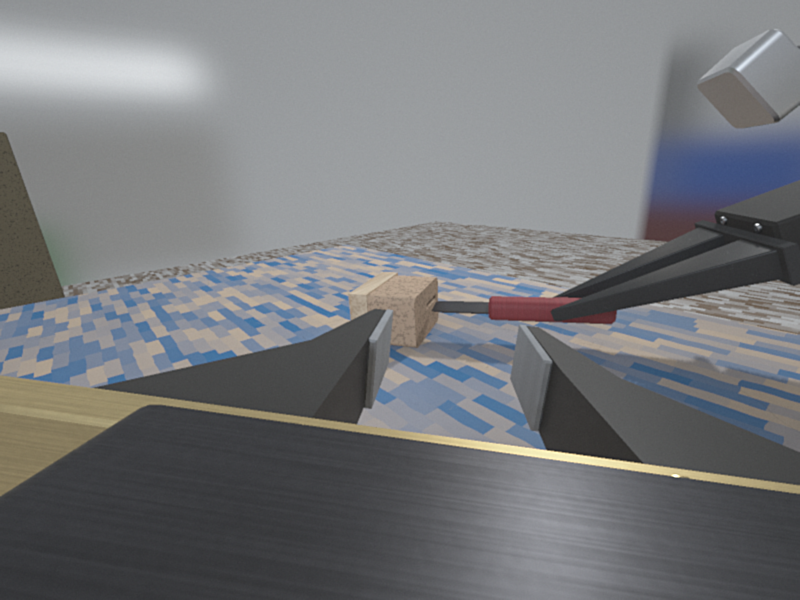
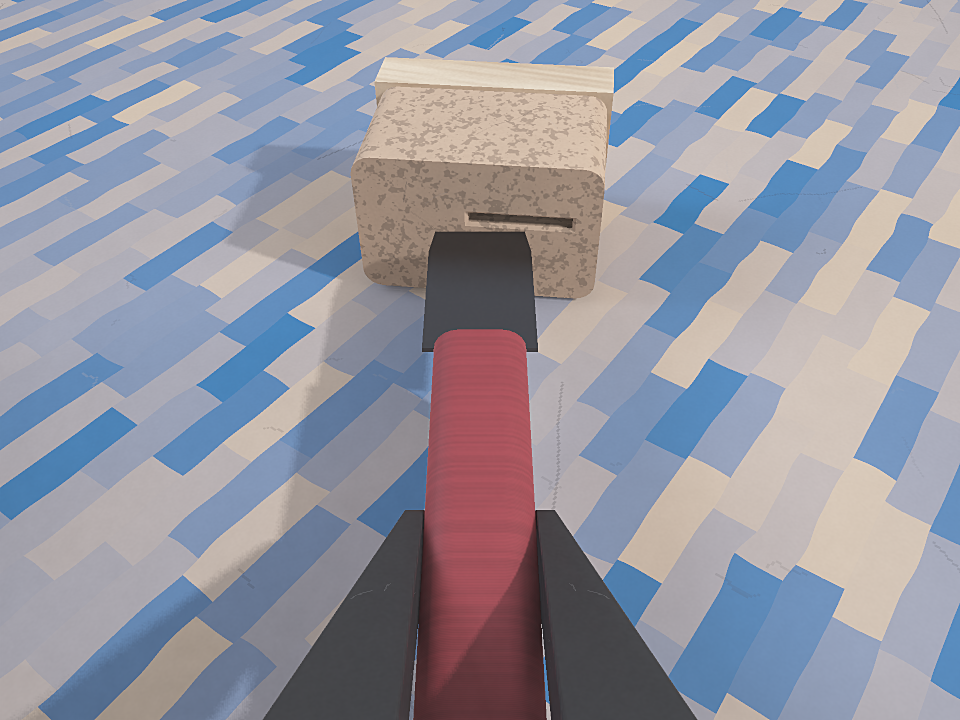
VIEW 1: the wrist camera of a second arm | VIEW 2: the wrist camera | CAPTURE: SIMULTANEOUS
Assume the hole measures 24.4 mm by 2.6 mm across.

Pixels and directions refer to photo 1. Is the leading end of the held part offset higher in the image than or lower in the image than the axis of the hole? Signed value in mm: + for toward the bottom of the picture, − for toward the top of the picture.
3
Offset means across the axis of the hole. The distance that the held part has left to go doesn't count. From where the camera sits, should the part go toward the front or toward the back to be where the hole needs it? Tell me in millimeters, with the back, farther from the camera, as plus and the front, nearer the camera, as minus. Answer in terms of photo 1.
+8 mm
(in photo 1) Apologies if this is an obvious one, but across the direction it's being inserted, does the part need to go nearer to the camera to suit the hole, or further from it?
further
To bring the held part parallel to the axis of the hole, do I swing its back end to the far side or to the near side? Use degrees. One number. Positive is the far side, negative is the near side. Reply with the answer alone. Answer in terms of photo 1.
-7
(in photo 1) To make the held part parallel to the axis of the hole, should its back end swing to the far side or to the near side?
near side
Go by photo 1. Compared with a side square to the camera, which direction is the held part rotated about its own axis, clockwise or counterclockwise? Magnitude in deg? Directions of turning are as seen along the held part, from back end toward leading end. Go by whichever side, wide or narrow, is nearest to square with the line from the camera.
19 deg counterclockwise
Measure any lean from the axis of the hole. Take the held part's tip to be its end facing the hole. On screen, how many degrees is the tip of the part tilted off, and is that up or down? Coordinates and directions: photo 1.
2°, down
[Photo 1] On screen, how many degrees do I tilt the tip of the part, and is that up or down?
2°, up
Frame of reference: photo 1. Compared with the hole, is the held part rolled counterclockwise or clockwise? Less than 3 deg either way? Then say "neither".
neither
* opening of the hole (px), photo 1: (431, 301)
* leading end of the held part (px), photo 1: (433, 306)
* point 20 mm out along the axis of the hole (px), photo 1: (457, 303)
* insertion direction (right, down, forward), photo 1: [-0.94, -0.07, 0.34]
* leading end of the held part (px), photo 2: (479, 232)
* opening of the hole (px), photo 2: (519, 222)
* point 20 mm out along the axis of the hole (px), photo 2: (511, 275)
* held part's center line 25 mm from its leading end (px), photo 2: (479, 303)
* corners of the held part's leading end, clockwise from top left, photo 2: (436, 231), (523, 231), (523, 233), (436, 233)
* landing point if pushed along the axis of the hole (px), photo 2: (482, 221)
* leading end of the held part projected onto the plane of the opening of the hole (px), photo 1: (428, 305)
